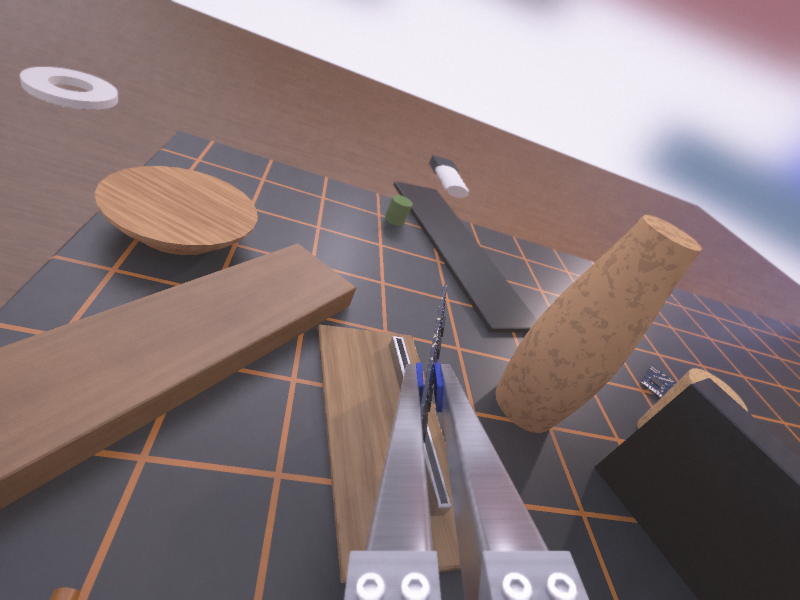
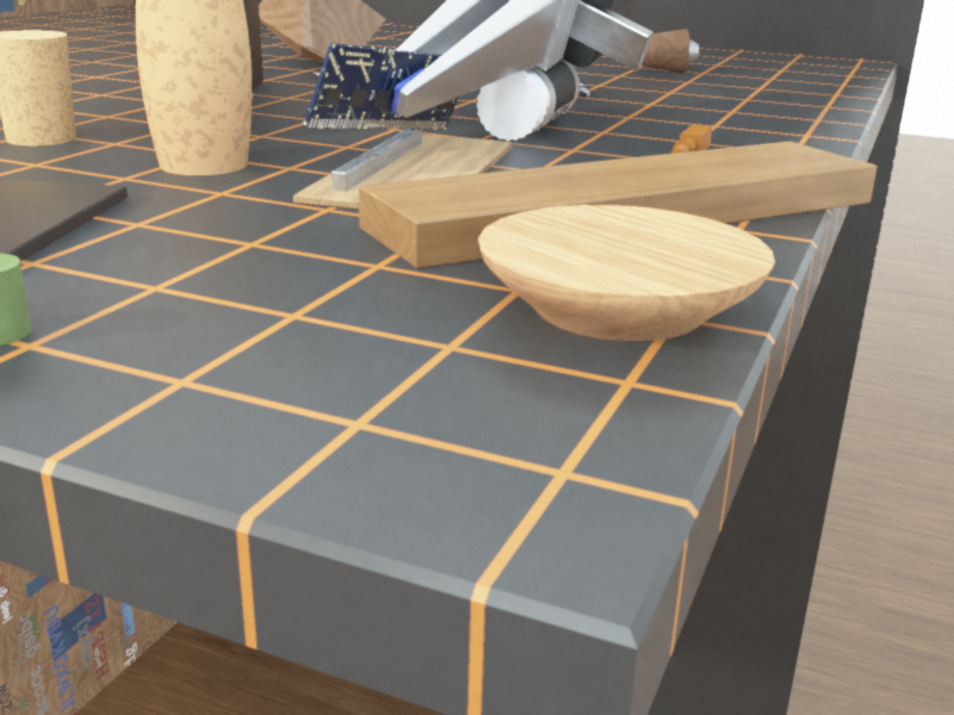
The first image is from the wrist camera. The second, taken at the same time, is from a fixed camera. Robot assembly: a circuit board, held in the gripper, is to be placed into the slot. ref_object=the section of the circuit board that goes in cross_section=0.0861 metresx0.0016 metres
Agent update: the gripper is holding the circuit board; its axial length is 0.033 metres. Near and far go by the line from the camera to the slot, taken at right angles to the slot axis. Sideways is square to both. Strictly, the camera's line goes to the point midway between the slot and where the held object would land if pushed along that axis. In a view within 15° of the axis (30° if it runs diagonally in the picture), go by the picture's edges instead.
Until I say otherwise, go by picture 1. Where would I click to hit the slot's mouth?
(417,407)
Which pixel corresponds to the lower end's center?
(428,403)
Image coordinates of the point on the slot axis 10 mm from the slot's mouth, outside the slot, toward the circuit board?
(426,394)
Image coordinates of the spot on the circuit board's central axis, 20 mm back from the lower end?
(430,375)
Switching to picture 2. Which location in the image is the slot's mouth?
(381,147)
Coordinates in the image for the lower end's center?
(380,128)
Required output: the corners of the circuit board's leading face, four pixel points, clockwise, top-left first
(306,126), (440,128), (442,129), (309,128)
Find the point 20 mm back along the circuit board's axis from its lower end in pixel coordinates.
(396,82)
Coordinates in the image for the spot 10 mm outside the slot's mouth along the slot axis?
(380,122)
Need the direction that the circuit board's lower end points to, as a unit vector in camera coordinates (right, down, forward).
[-0.37, 0.81, 0.45]
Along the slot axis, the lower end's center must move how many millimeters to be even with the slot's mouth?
7.1 mm
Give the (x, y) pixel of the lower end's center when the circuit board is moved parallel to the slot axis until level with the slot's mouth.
(380,145)
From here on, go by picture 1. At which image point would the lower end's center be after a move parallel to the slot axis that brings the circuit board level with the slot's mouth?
(422,413)
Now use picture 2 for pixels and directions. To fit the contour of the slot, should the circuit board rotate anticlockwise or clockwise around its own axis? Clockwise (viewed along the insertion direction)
anticlockwise
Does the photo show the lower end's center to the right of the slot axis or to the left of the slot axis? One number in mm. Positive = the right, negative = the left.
-0.3
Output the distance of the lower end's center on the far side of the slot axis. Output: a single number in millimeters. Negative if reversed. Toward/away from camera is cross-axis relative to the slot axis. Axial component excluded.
3.2
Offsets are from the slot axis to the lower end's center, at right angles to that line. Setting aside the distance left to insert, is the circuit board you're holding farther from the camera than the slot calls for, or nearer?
Farther
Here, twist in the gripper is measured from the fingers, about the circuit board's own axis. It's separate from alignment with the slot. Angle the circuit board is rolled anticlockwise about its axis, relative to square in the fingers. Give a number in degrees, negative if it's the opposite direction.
-11
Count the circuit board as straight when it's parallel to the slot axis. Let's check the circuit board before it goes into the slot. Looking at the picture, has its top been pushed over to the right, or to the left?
Right
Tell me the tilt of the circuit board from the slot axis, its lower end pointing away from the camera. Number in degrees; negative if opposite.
7
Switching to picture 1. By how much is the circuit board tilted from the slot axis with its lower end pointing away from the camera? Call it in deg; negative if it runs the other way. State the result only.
14
